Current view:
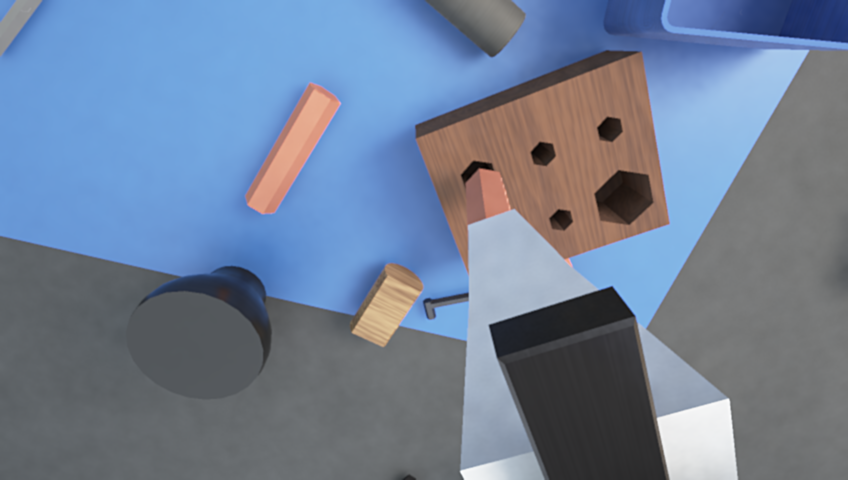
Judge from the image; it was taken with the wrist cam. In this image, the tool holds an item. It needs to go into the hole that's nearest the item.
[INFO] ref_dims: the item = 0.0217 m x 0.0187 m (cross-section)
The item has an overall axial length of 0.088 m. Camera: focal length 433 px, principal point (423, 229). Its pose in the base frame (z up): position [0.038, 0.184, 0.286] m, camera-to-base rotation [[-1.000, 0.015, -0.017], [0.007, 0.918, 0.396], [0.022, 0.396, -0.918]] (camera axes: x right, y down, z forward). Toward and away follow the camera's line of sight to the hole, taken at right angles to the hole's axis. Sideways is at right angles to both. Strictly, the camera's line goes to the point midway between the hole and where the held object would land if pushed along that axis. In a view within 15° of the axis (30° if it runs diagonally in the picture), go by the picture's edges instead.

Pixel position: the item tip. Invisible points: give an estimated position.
(485, 186)
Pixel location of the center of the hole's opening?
(479, 177)
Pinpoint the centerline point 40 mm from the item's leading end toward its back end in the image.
(490, 215)
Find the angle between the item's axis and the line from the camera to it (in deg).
20°
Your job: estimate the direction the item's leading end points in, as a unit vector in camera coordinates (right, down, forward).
[0.08, -0.42, 0.90]
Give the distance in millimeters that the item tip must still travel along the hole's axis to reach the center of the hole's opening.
17.2 mm
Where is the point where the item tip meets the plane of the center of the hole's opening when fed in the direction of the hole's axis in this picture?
(480, 177)
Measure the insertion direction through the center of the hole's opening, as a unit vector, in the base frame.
[0.00, 0.00, -1.00]
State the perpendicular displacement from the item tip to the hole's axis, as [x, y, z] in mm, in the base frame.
[1.0, 0.1, 0.0]
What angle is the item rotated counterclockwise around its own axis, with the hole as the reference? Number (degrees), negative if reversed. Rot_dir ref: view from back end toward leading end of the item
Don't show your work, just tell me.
0
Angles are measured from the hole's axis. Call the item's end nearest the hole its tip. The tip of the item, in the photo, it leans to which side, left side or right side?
right
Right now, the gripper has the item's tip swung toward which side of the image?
Right
